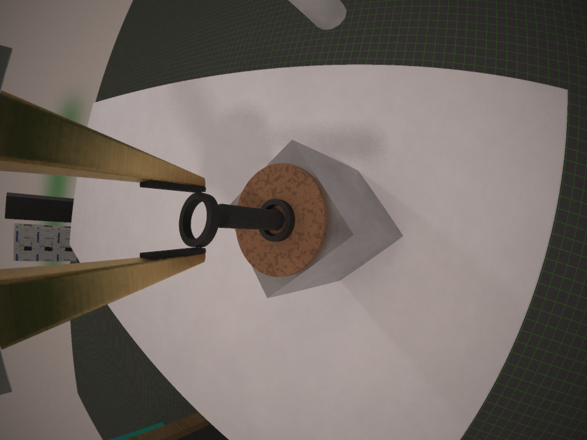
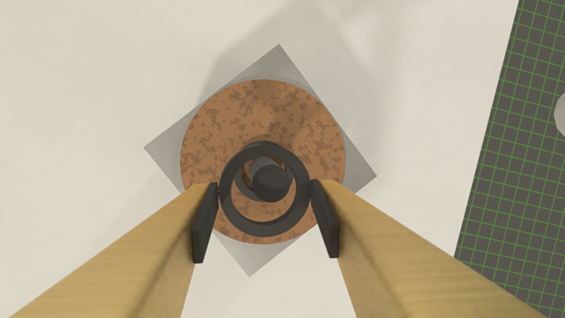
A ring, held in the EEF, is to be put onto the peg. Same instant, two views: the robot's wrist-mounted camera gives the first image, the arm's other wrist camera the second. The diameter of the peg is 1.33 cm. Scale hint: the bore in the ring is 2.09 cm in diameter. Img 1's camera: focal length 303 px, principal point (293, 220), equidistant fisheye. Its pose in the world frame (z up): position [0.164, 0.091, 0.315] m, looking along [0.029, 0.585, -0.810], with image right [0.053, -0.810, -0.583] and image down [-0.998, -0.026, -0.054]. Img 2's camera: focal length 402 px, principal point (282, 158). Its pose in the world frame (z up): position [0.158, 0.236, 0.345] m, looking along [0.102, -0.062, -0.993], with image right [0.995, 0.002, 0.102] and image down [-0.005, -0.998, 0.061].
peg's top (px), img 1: (217, 215)
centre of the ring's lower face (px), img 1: (202, 220)
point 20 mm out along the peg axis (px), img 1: (187, 212)
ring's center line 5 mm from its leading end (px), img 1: (194, 219)
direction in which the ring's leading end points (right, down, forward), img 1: [0.58, 0.15, 0.80]
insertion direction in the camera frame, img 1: [0.58, 0.05, 0.81]
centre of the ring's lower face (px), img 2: (263, 188)
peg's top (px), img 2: (271, 184)
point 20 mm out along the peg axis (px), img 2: (276, 192)
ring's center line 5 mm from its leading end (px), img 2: (265, 190)
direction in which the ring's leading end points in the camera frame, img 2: [-0.19, -0.06, 0.98]
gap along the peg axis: 10.2 mm
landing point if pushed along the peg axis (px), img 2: (261, 184)
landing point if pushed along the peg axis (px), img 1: (217, 221)
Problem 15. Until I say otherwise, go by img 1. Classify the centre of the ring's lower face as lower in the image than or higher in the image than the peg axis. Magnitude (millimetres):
lower, 3.4 mm
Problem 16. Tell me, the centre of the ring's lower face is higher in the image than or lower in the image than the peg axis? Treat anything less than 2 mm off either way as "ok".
lower
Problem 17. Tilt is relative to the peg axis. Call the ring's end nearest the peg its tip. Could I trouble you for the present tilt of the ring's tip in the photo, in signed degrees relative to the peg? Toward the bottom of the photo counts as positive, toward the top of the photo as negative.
+5.3°
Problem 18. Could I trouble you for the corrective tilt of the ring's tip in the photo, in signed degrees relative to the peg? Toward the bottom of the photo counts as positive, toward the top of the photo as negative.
-5.3°
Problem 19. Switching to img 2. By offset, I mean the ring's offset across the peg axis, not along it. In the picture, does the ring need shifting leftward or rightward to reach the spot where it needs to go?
It needs shifting rightward.
